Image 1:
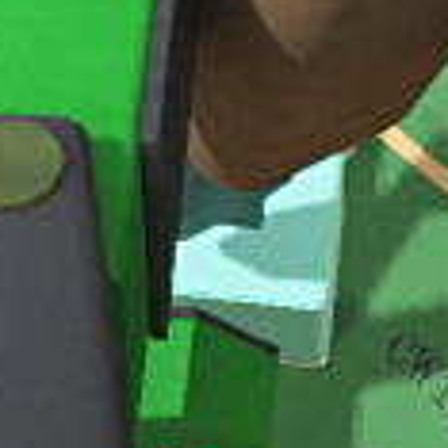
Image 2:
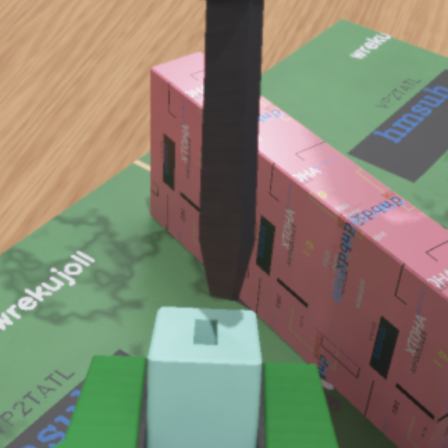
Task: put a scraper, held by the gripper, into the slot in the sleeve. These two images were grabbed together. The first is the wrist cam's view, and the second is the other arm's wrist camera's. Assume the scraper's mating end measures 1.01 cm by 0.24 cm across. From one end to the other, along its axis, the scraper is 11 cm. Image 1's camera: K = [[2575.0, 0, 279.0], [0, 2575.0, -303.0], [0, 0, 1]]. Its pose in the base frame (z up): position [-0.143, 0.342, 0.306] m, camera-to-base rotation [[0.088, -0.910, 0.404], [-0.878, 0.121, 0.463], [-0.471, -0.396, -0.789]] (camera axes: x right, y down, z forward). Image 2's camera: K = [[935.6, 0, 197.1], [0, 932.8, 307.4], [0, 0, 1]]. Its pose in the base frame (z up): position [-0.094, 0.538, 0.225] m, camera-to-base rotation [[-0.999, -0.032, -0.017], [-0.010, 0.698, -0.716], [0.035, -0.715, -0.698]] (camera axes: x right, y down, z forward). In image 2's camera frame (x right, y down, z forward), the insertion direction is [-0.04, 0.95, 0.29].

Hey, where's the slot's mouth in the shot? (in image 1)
[195, 201]
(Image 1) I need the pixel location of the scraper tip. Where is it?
[211, 220]
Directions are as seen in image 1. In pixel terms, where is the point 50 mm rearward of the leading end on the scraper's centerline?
[308, 44]
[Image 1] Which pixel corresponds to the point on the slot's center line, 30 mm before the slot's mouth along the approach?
[174, 101]
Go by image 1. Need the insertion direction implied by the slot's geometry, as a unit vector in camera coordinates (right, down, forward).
[0.02, 0.41, 0.91]
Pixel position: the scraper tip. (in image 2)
[223, 298]
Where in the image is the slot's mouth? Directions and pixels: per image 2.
[206, 331]
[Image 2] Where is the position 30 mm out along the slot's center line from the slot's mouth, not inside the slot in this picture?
[214, 112]
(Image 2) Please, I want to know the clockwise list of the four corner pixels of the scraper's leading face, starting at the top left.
[210, 296], [216, 295], [238, 300], [231, 300]
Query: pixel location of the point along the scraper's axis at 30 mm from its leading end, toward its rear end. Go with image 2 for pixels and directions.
[231, 77]
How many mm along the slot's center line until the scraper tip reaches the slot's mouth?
4.4 mm
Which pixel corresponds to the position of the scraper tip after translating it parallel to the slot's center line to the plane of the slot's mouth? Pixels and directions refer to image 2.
[222, 328]
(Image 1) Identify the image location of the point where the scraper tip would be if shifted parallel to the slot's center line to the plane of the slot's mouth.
[214, 232]
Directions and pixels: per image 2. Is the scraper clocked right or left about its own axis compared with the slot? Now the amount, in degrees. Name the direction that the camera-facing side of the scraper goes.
right, 34 degrees
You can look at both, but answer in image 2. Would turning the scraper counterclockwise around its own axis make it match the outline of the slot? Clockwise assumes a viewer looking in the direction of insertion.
no
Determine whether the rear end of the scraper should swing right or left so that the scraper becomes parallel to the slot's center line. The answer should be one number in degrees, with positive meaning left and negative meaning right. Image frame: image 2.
-1
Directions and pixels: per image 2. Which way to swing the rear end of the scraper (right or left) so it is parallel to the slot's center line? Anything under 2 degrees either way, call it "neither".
neither
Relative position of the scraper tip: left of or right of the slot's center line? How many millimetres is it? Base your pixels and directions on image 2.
right, 2.3 mm
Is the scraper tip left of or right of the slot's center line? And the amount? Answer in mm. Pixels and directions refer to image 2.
right, 2.3 mm
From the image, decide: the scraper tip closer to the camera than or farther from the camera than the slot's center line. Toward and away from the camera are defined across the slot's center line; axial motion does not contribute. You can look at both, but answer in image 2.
farther
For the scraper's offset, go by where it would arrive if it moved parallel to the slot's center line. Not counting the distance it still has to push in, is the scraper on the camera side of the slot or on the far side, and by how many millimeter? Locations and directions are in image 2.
On the far side, 1.8 mm.
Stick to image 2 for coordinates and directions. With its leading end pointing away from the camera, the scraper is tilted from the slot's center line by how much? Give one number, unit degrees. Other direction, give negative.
-9
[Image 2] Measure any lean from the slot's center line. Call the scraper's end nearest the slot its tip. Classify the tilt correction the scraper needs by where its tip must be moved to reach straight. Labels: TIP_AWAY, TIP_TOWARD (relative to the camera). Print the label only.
TIP_AWAY
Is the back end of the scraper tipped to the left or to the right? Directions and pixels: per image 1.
right
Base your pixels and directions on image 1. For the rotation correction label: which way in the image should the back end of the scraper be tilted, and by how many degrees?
Left, 9°
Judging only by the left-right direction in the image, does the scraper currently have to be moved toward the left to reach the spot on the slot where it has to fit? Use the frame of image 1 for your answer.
Yes
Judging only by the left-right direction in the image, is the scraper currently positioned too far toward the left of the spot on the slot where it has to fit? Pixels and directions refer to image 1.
No
